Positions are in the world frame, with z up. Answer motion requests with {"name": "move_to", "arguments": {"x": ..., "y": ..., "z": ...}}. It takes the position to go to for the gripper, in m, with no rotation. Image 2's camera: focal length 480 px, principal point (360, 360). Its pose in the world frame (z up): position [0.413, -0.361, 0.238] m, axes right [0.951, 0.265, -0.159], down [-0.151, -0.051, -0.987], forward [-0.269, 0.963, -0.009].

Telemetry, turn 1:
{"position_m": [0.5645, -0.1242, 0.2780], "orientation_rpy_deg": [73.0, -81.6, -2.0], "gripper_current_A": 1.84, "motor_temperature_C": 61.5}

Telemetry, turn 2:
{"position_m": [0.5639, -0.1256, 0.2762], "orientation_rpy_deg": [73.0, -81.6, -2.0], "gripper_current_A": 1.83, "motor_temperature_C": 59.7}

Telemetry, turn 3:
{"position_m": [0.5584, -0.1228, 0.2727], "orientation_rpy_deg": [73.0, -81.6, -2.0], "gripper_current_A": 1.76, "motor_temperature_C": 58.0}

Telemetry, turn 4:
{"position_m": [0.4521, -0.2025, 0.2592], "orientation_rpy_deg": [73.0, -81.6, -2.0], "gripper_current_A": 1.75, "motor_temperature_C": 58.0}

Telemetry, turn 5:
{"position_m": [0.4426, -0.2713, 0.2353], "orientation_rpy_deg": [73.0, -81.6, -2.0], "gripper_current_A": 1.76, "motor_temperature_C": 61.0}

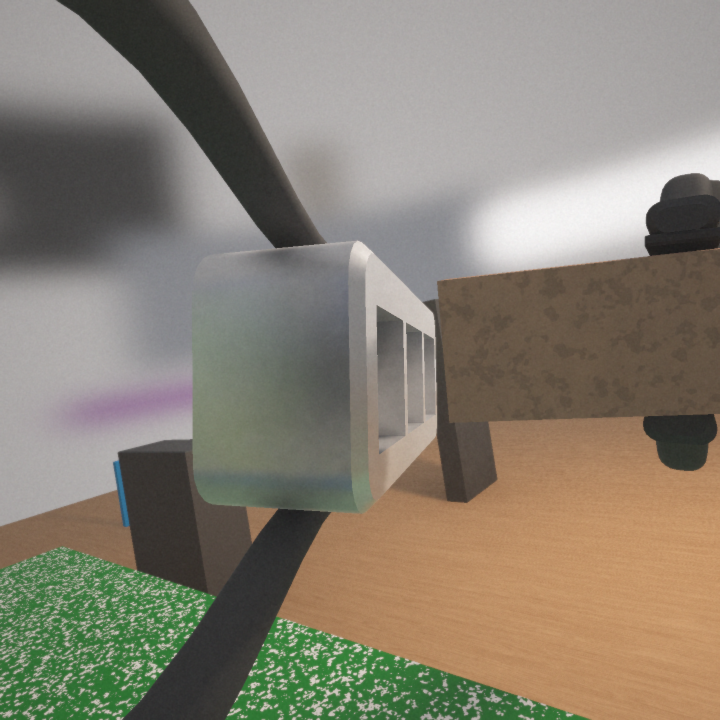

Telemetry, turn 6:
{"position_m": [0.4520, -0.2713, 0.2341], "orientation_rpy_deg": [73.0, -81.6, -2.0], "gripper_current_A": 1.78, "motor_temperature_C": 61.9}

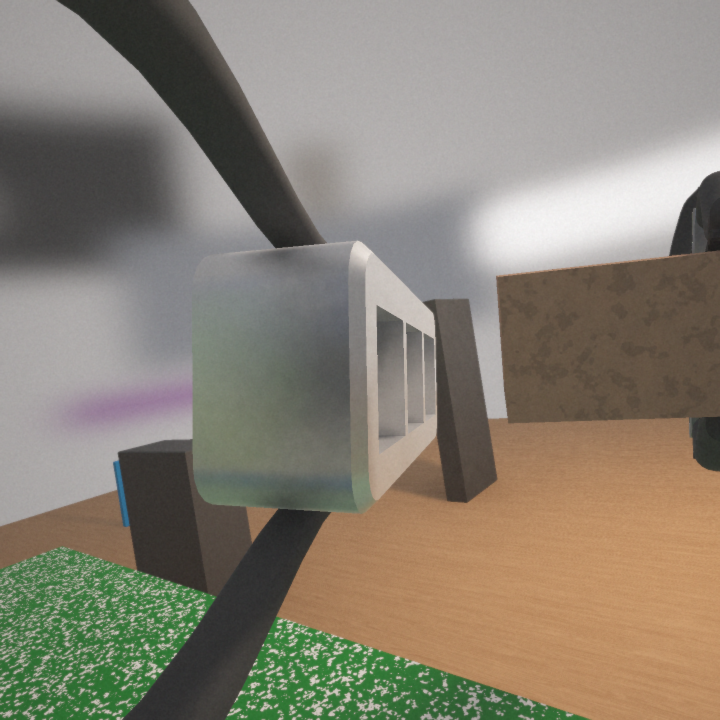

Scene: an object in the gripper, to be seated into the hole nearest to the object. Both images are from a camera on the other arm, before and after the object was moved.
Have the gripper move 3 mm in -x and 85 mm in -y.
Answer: {"name": "move_to", "arguments": {"x": 0.4490, "y": -0.3563, "z": 0.2341}}
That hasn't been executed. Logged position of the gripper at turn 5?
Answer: [0.4426, -0.2713, 0.2353]
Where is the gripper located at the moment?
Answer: [0.4520, -0.2713, 0.2341]
